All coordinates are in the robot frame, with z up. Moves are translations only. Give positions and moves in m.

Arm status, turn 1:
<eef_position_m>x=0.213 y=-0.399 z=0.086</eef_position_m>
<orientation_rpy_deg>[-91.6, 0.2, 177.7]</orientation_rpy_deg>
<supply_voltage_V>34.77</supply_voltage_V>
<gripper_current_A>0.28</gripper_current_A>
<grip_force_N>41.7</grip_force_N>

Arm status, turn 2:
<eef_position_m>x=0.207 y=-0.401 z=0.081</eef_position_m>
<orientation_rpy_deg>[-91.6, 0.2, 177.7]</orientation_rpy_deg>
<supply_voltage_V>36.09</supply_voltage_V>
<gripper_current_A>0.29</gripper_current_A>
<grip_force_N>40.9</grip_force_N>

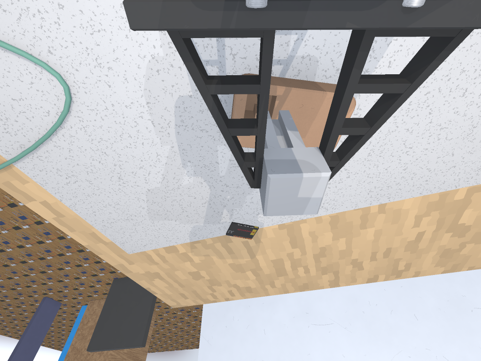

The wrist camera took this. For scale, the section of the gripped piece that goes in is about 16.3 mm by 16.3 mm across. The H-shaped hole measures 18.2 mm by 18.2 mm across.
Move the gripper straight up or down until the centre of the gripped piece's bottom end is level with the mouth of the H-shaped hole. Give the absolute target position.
x=0.207 y=-0.401 z=0.059
